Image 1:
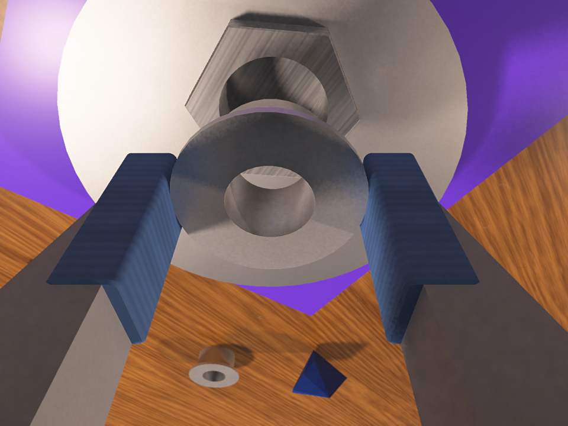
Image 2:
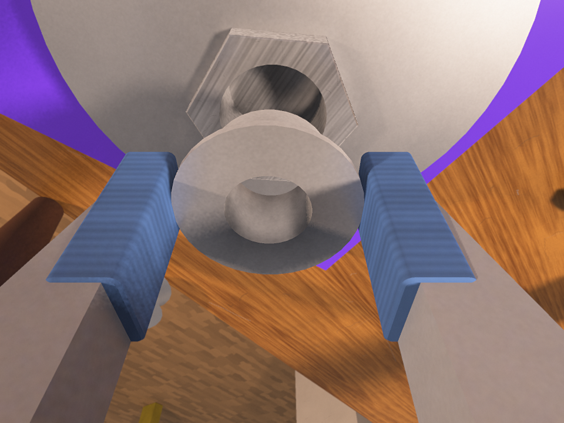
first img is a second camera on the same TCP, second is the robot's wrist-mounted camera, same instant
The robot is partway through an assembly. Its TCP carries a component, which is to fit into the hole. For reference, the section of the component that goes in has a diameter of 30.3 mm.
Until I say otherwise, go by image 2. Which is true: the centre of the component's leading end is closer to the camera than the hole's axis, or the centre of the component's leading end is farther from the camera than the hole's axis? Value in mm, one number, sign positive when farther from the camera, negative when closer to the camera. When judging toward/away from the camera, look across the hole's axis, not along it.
+0.2
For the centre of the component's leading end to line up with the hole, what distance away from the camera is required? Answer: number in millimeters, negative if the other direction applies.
-0.2
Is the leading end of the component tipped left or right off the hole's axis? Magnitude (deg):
0 degrees
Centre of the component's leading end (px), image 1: x=272, y=158
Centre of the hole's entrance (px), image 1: x=273, y=113
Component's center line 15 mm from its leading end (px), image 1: x=270, y=195
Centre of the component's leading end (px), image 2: x=270, y=165
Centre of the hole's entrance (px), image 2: x=273, y=119
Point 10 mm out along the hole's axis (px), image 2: x=272, y=134
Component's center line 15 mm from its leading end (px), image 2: x=268, y=203
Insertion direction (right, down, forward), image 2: [0.00, -0.64, 0.77]
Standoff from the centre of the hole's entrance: 25.9 mm
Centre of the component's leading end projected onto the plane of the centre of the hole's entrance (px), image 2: x=272, y=119
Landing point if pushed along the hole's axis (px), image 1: x=274, y=112
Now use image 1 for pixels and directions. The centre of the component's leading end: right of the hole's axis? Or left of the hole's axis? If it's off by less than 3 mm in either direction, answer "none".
none
